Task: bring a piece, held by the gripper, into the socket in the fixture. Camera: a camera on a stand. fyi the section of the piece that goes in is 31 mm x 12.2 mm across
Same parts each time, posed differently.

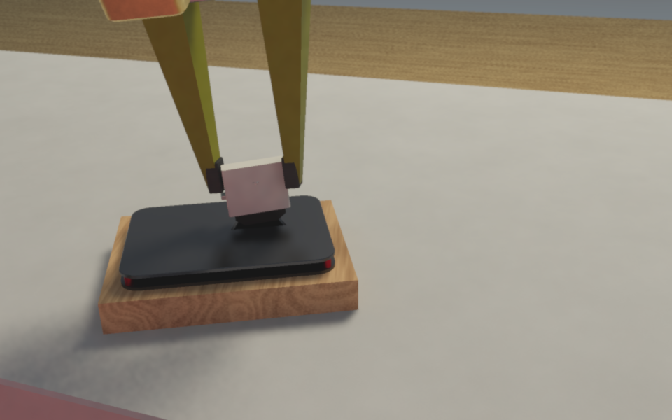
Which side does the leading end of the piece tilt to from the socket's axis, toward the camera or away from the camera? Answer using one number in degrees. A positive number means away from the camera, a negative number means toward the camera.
-5
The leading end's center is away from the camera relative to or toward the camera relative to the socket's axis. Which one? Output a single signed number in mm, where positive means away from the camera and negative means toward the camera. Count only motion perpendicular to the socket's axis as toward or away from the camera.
-2
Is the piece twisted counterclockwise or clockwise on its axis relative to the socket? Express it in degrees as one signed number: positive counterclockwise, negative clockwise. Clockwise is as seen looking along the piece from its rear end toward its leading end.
2
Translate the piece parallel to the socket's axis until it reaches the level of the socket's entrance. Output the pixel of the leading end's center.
[261, 223]
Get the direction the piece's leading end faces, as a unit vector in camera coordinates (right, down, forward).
[0.11, 0.93, 0.35]

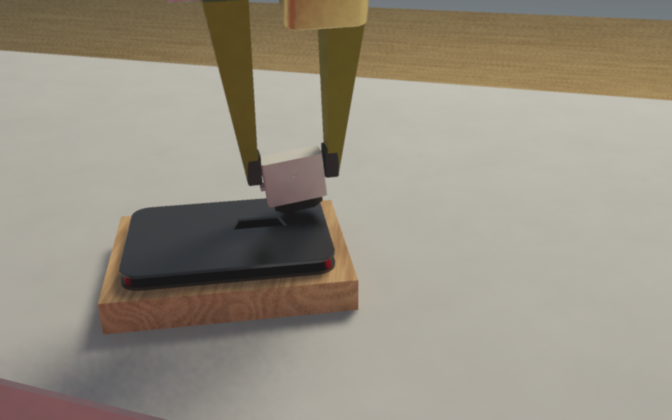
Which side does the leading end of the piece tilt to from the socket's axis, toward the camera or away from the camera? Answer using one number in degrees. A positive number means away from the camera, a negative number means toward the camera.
5
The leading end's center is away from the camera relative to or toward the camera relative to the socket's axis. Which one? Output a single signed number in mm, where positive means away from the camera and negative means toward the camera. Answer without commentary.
14
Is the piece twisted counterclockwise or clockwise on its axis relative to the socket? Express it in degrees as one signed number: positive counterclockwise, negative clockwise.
5
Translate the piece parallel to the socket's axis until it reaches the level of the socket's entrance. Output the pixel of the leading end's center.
[298, 210]
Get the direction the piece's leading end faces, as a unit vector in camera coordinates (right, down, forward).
[0.11, 0.86, 0.51]

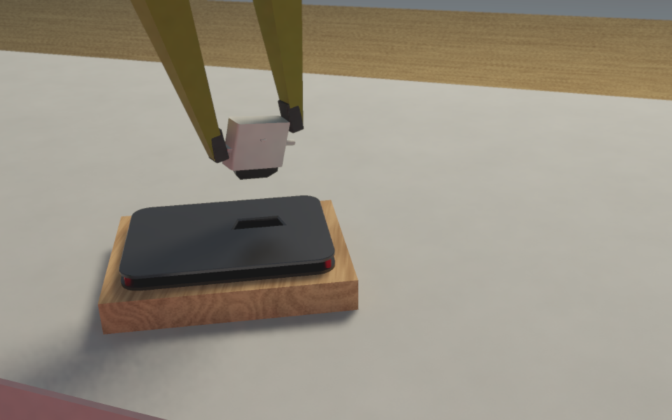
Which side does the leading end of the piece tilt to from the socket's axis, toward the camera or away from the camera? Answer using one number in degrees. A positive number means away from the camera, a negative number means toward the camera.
0
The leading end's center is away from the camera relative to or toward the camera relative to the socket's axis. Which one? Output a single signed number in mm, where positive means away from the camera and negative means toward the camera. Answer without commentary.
14
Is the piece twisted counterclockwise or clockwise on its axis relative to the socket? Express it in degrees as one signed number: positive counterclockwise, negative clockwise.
29
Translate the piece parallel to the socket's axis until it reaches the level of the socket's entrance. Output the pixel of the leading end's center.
[253, 212]
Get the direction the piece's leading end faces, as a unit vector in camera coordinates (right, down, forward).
[-0.19, 0.90, 0.38]

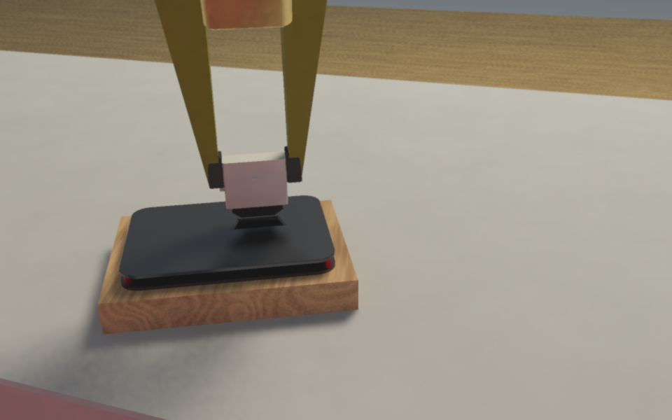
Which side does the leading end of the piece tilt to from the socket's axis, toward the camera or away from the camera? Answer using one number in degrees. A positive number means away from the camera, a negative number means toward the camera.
0
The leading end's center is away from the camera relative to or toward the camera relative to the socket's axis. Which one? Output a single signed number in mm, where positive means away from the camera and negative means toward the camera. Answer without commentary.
0
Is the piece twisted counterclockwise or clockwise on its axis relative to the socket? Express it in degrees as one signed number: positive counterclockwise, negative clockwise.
0
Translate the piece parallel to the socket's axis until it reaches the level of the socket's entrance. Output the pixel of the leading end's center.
[258, 222]
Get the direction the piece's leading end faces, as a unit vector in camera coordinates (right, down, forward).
[0.02, 0.91, 0.42]

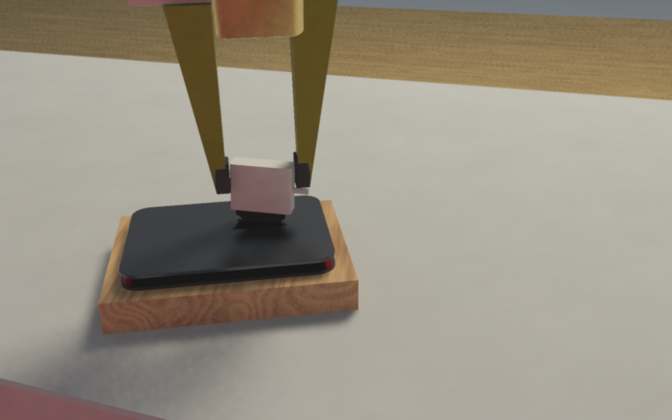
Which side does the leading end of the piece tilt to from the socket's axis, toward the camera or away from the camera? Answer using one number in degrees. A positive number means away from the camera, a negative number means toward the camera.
-1
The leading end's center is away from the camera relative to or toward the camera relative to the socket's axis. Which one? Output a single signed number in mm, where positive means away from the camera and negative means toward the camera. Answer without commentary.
0
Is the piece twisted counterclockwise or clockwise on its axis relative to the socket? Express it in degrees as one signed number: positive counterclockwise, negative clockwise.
-16
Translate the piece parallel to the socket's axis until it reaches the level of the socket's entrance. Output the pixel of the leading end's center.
[262, 221]
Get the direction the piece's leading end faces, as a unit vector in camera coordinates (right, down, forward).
[-0.04, 0.91, 0.40]

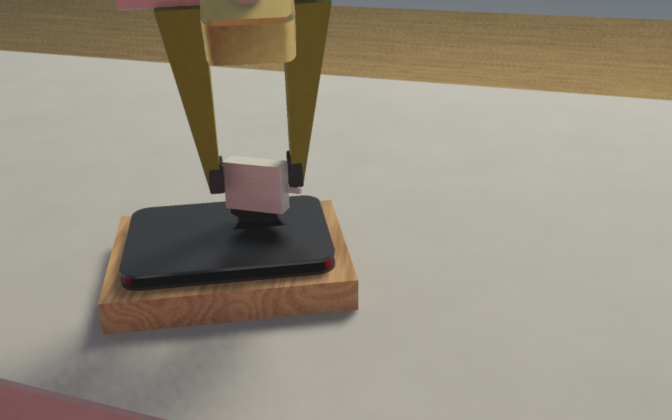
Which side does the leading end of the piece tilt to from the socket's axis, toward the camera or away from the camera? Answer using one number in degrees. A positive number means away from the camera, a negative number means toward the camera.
-3
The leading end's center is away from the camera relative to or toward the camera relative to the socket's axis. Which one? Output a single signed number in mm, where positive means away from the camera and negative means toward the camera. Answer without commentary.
-2
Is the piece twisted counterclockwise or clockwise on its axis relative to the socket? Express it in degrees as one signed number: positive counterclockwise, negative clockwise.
-26
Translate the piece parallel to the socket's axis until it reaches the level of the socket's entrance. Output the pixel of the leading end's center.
[258, 224]
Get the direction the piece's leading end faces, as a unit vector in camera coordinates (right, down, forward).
[0.01, 0.93, 0.37]

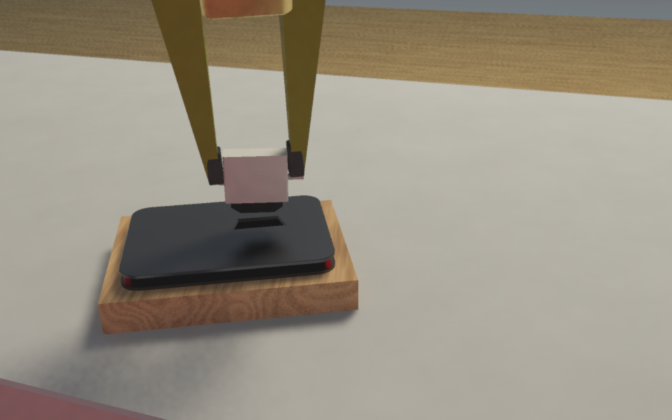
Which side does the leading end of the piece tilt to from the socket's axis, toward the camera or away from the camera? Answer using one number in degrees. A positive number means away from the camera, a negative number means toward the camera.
0
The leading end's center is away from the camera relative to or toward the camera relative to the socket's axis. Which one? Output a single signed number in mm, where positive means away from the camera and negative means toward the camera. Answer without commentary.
-6
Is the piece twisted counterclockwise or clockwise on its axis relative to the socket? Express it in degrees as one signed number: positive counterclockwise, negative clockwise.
-4
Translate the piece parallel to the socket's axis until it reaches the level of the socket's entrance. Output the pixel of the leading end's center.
[258, 226]
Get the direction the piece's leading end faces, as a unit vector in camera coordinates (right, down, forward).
[0.00, 0.91, 0.42]

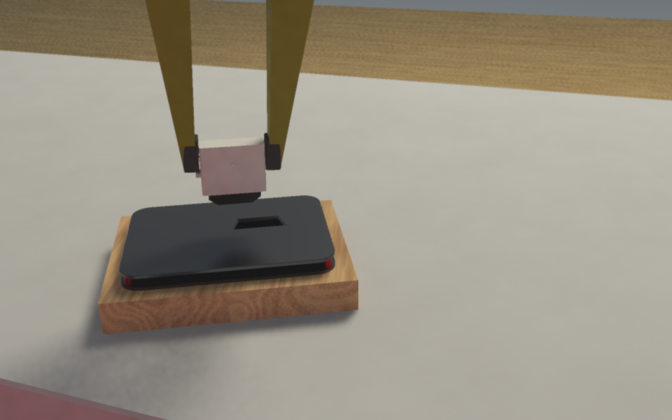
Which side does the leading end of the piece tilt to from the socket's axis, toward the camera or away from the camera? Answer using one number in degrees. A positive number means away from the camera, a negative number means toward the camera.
0
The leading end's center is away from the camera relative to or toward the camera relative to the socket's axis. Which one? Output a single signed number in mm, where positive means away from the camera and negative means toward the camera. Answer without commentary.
-8
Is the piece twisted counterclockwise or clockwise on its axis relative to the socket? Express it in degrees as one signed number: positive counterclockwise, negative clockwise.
3
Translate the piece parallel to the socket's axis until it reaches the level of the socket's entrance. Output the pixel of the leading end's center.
[237, 229]
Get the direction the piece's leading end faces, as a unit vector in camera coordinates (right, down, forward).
[0.00, 0.91, 0.42]
